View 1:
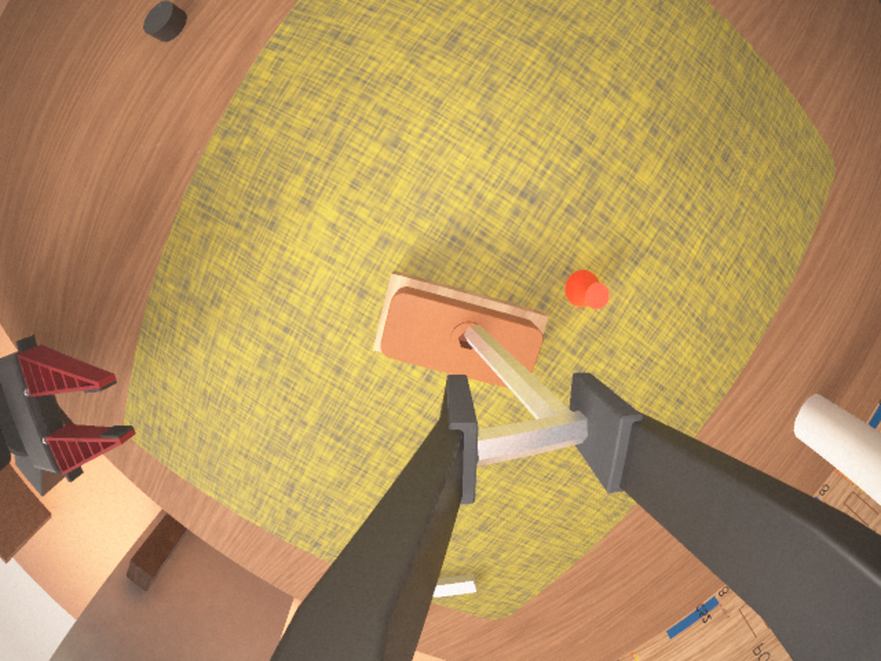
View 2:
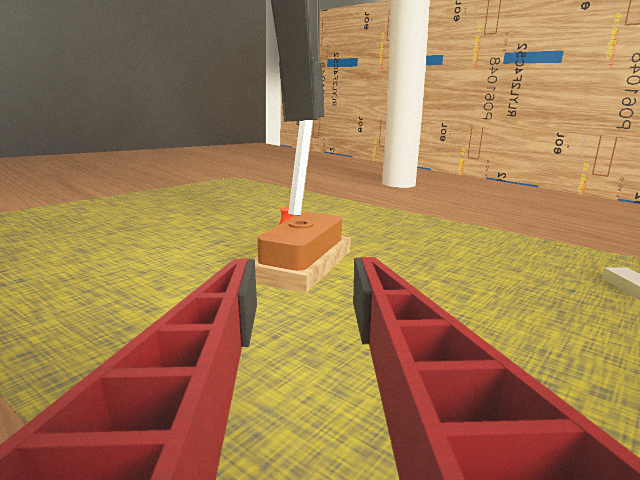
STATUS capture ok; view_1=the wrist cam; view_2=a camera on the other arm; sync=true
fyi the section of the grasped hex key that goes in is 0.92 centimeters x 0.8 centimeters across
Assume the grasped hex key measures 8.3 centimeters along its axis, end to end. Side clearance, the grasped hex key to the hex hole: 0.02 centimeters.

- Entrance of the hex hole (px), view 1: x=468, y=340
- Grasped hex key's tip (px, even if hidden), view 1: x=473, y=333
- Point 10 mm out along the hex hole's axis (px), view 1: x=470, y=347
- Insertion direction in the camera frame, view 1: [0.00, -0.28, 0.96]
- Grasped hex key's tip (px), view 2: x=294, y=215
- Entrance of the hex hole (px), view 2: x=300, y=222
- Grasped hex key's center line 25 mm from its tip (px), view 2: x=299, y=177
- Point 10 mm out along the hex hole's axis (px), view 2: x=301, y=208
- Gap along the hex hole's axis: 4 mm
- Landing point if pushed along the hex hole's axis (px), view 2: x=294, y=221
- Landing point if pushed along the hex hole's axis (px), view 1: x=472, y=330
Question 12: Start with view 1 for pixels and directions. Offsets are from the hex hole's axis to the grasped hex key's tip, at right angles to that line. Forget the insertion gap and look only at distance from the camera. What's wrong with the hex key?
Too close to the camera.
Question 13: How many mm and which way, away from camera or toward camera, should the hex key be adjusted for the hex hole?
4 mm away from the camera.
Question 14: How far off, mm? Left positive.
-3 mm
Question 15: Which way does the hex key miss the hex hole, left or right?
right
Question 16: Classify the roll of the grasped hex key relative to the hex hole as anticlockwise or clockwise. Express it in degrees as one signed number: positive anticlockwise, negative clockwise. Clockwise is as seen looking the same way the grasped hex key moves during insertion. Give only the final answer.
15
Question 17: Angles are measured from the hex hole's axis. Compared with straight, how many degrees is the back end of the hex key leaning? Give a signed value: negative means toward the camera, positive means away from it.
+8°
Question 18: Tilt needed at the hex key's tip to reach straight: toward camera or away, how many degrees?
Away, 8°
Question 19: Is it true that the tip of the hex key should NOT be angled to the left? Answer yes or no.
yes
